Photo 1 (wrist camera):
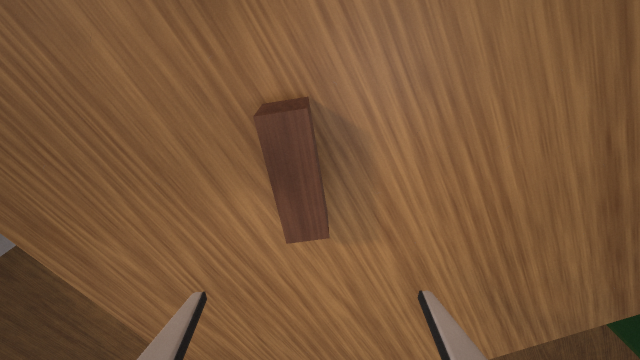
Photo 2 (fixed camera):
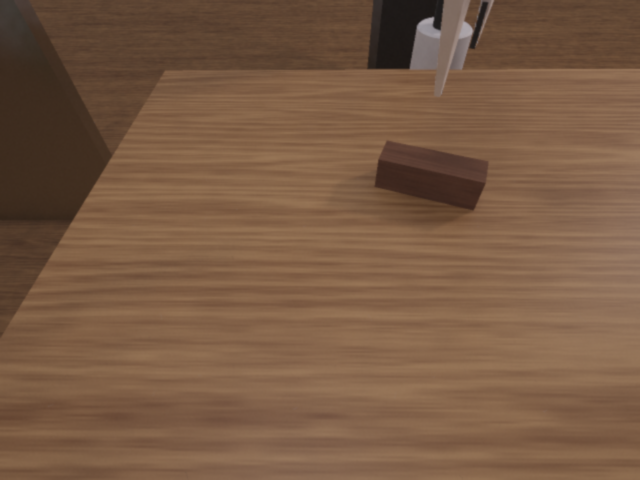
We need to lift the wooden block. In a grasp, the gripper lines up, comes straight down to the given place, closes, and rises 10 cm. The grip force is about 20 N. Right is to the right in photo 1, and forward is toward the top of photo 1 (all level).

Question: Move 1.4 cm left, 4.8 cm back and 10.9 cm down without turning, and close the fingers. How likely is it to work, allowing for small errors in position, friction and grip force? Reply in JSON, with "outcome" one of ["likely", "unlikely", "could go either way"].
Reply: {"outcome": "could go either way"}

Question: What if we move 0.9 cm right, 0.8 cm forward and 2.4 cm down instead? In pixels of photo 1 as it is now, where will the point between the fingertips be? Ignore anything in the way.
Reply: [333, 239]

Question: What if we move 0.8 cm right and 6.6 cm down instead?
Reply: [326, 204]

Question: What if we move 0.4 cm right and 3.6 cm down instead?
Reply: [320, 236]

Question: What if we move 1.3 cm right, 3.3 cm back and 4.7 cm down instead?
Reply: [336, 267]

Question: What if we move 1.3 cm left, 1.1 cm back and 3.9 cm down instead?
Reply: [289, 250]

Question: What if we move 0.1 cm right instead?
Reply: [316, 294]

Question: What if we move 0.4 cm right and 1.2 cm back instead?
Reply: [323, 314]
